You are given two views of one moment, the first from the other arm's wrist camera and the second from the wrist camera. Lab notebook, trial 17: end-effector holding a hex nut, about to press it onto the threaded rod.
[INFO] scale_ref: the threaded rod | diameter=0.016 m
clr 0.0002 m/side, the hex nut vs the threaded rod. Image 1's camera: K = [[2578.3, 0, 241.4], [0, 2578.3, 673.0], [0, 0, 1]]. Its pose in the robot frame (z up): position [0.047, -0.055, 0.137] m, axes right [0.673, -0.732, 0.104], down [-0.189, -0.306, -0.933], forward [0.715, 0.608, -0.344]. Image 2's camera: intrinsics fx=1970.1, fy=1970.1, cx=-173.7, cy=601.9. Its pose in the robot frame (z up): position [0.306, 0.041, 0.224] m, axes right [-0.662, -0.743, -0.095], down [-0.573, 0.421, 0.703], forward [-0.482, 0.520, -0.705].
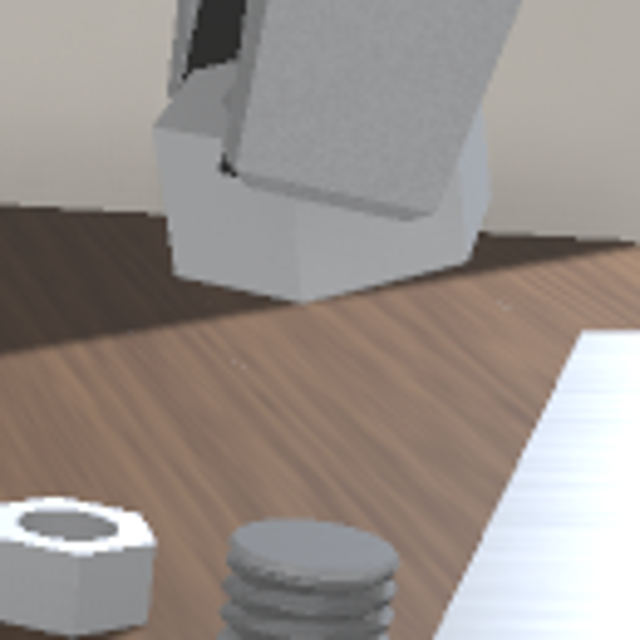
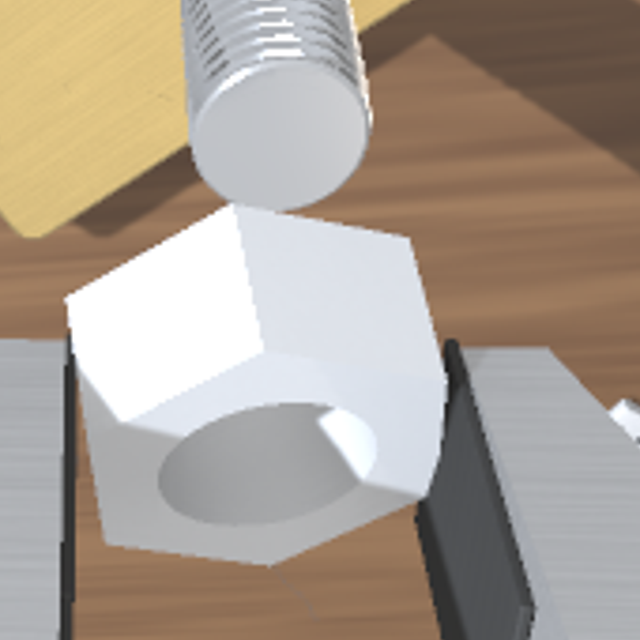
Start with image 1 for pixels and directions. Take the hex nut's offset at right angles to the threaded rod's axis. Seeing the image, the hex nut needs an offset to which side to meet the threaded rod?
The right
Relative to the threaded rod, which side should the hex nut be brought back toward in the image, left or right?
Right
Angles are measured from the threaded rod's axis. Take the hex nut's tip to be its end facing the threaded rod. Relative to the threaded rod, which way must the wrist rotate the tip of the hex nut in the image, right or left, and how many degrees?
Left, 13 degrees
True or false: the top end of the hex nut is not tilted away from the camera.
True
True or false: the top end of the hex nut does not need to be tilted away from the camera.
False
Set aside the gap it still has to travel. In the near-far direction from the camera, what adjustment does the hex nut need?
Move it nearer the camera.
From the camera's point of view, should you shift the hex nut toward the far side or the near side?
The near side
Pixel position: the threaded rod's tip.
(314, 543)
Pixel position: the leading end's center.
(335, 238)
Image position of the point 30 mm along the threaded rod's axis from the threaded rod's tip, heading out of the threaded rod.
(354, 211)
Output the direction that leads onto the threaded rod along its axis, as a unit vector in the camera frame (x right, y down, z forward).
[-0.10, 0.93, 0.34]
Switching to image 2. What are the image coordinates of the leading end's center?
(237, 324)
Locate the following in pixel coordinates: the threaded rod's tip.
(280, 140)
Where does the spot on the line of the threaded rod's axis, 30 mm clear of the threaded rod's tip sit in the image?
(307, 349)
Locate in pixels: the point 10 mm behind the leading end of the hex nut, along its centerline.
(258, 428)
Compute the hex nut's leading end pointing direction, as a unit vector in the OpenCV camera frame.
[-0.05, -0.86, 0.51]
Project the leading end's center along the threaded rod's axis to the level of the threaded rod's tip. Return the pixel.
(222, 142)
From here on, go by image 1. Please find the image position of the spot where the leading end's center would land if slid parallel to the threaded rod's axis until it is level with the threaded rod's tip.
(301, 526)
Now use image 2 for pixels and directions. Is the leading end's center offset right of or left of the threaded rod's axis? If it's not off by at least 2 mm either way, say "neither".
Left
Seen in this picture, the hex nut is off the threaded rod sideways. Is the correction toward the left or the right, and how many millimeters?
Toward the right, 5.0 mm
